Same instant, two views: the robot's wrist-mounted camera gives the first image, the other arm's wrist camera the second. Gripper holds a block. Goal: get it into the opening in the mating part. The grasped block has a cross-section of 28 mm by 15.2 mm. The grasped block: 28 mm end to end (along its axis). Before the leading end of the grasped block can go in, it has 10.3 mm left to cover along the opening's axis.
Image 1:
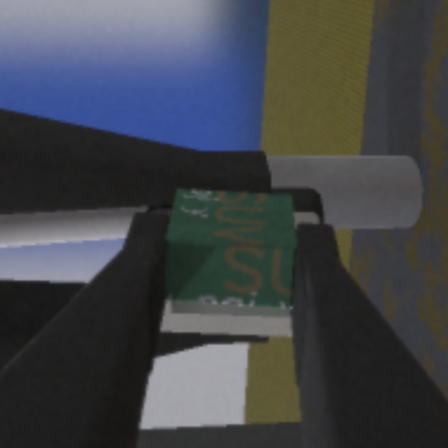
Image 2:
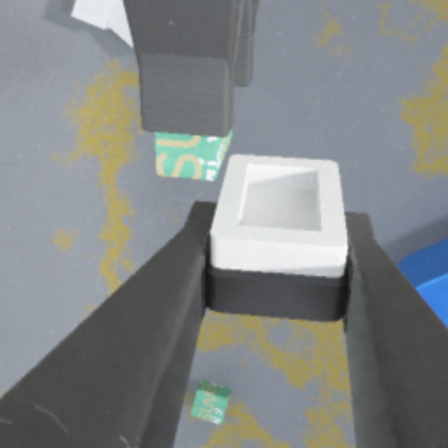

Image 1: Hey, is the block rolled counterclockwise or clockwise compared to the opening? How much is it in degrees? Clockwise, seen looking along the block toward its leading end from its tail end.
clockwise, 2.4°

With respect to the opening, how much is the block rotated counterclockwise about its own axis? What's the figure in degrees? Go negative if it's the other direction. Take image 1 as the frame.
-2.4

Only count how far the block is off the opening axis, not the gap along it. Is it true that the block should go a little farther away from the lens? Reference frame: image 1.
Yes

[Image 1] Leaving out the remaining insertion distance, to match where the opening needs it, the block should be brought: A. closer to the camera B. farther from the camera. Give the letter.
B

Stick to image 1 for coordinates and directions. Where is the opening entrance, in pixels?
(232, 281)

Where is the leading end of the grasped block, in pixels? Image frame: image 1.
(232, 218)

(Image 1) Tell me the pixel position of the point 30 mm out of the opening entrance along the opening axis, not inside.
(228, 347)

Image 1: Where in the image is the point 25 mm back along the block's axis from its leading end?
(229, 269)

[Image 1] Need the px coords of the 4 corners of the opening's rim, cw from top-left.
(169, 244), (297, 247), (295, 317), (171, 313)

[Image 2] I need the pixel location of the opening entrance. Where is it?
(281, 194)

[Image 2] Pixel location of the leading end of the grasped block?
(197, 155)

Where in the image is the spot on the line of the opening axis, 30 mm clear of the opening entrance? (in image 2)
(287, 94)

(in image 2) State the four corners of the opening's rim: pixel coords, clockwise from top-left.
(248, 164), (318, 168), (321, 231), (236, 225)

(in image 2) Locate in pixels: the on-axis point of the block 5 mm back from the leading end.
(197, 139)

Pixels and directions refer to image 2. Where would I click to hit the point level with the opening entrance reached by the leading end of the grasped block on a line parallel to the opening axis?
(197, 187)

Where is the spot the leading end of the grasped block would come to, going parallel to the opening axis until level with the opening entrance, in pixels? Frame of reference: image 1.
(234, 201)

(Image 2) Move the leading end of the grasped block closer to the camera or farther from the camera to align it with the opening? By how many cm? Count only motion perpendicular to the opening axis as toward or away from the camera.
closer, 0.24 cm

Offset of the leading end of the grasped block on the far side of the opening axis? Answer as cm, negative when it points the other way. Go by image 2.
0.24
